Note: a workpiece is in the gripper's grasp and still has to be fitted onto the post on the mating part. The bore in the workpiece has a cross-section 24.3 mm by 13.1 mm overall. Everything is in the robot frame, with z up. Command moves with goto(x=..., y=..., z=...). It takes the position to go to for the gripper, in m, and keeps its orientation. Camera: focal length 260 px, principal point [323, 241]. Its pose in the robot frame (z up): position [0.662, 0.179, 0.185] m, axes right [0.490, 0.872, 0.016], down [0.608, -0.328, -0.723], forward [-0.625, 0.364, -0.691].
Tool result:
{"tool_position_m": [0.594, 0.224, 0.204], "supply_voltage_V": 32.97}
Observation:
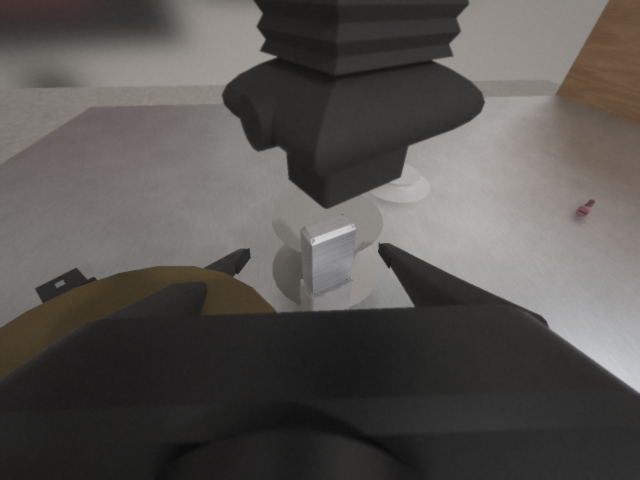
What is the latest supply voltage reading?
32.97 V
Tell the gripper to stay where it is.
goto(x=0.594, y=0.224, z=0.204)
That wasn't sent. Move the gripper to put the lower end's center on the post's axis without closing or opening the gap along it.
goto(x=0.585, y=0.223, z=0.204)
